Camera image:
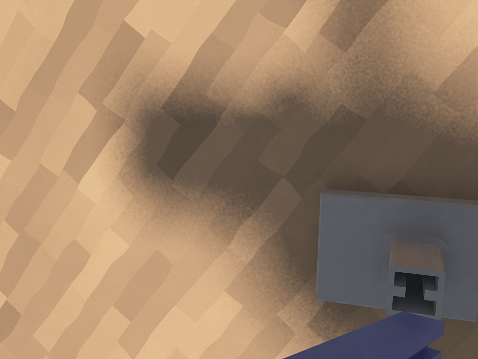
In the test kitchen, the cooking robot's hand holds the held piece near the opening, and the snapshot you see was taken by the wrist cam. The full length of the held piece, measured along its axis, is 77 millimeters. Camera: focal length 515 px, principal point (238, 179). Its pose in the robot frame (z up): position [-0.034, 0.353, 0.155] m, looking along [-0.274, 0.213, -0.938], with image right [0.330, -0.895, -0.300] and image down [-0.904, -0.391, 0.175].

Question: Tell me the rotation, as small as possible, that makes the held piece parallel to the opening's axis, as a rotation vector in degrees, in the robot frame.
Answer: [22, -7, 0]
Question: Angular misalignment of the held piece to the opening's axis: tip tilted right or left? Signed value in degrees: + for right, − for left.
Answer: 16
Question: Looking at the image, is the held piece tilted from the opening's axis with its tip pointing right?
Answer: yes
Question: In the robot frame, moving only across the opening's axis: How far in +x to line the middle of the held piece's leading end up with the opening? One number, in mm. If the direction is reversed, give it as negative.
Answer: 4
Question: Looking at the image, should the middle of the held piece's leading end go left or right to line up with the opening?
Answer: left
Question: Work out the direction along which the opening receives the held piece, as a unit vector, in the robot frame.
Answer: [0.00, 0.00, -1.00]
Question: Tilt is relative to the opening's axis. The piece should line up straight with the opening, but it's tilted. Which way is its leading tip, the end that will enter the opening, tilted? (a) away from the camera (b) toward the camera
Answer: a
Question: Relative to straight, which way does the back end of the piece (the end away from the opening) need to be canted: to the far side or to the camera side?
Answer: Far side
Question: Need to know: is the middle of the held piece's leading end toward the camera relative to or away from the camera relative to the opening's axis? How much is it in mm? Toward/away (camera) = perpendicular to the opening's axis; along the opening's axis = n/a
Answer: away, 4 mm
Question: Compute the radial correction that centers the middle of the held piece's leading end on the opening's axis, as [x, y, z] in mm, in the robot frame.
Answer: [3.5, 2.6, 0.0]
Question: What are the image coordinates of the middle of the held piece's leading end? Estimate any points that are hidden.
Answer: (421, 337)
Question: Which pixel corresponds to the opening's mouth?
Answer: (414, 293)
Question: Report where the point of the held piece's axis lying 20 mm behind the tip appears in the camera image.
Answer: (390, 355)
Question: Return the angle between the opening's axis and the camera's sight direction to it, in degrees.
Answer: 22 degrees
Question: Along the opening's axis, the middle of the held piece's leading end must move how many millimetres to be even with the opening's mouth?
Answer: 14 mm
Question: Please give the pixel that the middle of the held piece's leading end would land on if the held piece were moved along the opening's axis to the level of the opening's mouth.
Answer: (419, 310)
